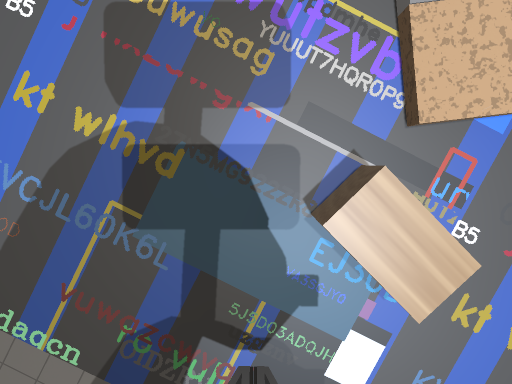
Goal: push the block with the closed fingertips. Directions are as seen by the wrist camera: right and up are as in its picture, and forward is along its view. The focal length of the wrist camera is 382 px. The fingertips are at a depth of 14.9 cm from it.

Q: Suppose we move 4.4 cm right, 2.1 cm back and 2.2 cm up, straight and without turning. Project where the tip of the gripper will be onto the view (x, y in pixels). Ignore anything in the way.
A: [384, 337]

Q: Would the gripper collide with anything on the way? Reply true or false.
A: false

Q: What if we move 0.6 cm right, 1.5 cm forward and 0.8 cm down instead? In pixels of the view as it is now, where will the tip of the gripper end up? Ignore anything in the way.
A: [266, 376]
